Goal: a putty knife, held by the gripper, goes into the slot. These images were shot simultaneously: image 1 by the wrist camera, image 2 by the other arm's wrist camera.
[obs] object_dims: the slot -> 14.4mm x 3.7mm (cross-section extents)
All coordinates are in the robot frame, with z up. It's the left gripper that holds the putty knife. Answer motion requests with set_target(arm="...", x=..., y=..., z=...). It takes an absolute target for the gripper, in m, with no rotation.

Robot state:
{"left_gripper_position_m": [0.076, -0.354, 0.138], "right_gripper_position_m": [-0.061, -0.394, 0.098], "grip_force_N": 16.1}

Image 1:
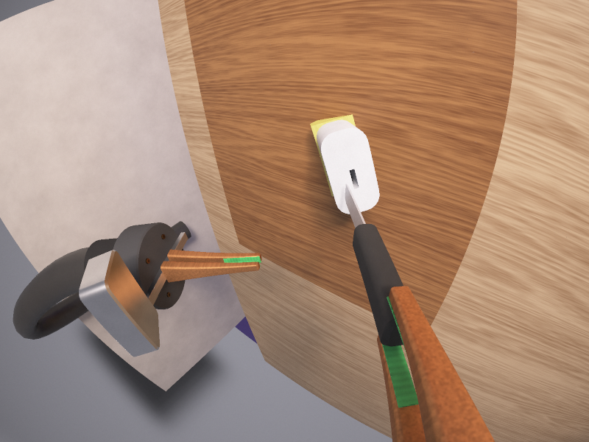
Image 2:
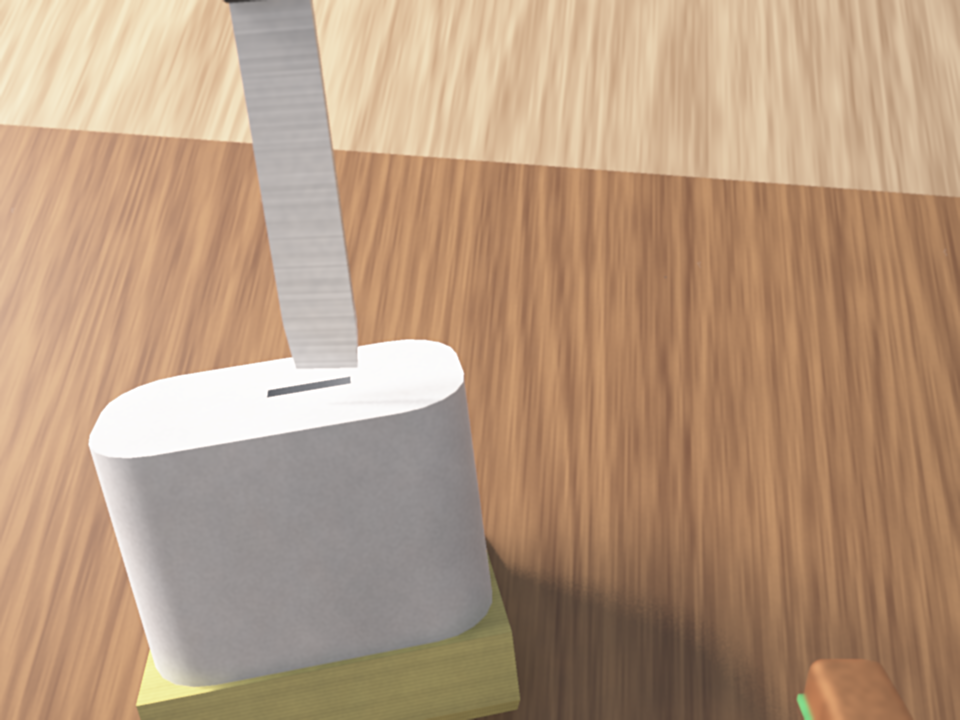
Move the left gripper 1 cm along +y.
set_target(arm="left", x=0.076, y=-0.344, z=0.138)
